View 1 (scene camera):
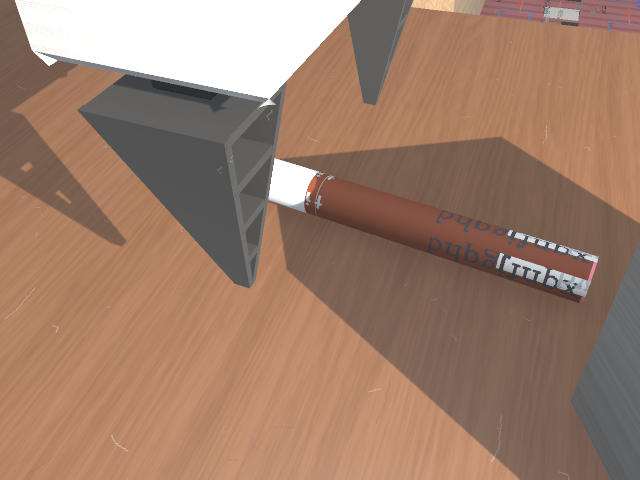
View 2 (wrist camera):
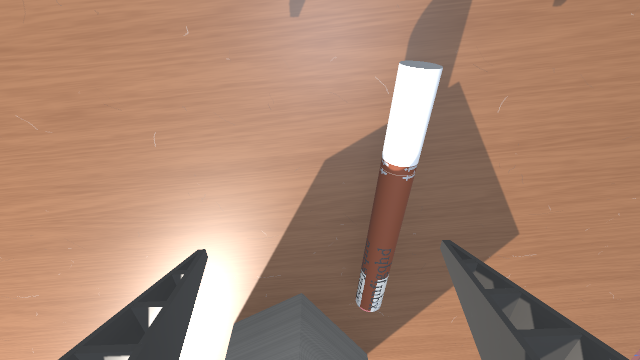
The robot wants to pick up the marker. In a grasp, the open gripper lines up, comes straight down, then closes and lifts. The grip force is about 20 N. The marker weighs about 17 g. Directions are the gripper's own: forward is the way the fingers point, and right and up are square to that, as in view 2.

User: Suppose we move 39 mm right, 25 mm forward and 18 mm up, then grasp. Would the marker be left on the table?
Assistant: Yes

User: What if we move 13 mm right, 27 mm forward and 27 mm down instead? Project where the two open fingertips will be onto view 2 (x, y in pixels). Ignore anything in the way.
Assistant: (261, 251) and (438, 245)
